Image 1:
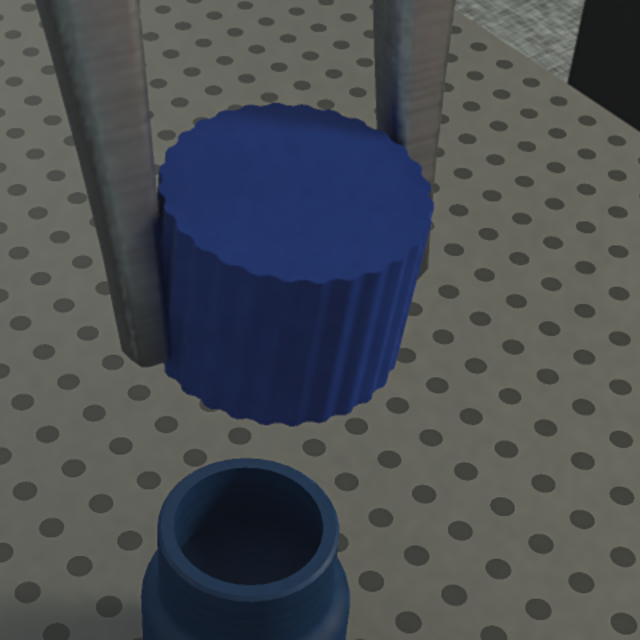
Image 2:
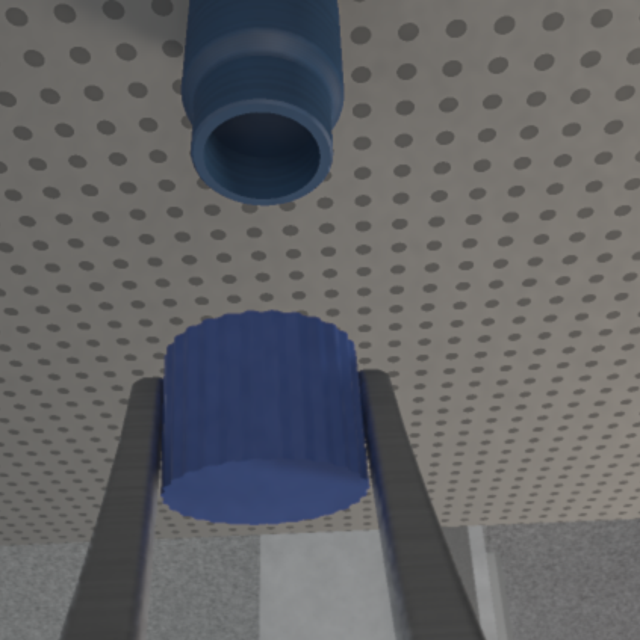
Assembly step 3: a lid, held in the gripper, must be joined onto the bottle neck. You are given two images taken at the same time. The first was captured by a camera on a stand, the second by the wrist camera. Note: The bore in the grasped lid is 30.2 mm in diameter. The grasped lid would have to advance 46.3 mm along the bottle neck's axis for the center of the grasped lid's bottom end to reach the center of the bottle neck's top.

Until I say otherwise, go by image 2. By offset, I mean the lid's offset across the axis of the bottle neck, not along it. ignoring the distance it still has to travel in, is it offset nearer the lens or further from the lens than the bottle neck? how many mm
further from the lens, 4.3 mm

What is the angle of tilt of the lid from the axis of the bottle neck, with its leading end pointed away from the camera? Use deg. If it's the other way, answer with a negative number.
-4
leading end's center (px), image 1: [273, 330]
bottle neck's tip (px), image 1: [248, 524]
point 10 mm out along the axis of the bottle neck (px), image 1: [250, 483]
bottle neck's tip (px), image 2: [262, 158]
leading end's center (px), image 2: [261, 359]
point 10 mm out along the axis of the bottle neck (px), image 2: [261, 194]
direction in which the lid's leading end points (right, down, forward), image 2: [-0.06, -0.88, 0.46]
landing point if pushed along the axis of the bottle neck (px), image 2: [263, 173]
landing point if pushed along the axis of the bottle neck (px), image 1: [262, 542]

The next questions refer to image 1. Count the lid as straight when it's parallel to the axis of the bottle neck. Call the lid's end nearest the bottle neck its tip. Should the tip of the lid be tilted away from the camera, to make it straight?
No

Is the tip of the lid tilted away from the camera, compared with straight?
Yes

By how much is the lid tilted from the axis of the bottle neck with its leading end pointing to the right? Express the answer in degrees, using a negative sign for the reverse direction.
-4

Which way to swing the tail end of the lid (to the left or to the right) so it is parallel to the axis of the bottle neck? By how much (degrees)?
4° left
